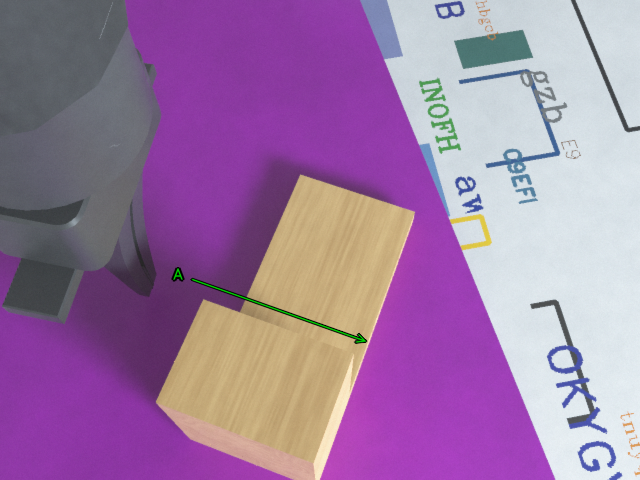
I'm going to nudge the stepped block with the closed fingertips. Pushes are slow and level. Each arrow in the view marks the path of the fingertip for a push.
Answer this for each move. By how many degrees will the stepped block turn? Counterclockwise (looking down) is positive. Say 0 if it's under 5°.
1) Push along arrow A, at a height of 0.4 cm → -51
